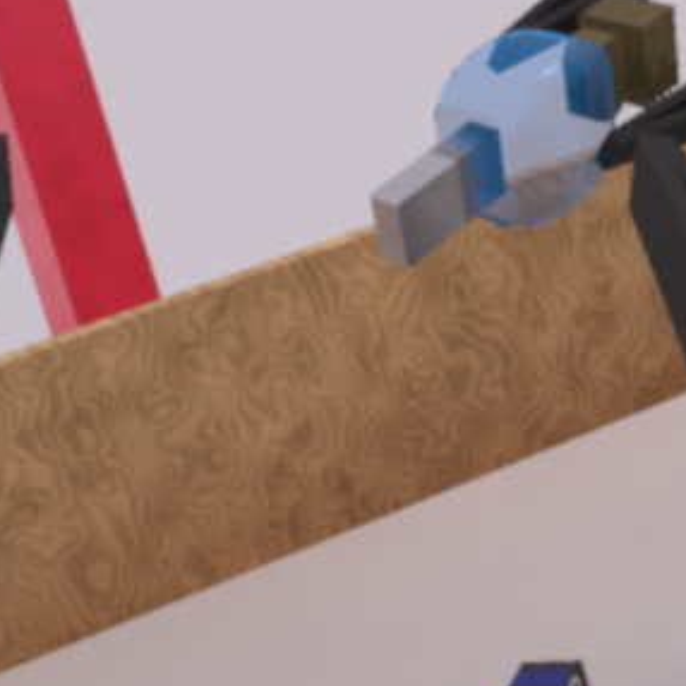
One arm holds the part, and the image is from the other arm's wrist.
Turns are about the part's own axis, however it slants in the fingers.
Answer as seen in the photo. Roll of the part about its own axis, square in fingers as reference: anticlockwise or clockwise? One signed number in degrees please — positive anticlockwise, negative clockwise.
29
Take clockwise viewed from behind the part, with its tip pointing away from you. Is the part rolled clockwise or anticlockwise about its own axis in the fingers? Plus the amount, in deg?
Clockwise, 29°
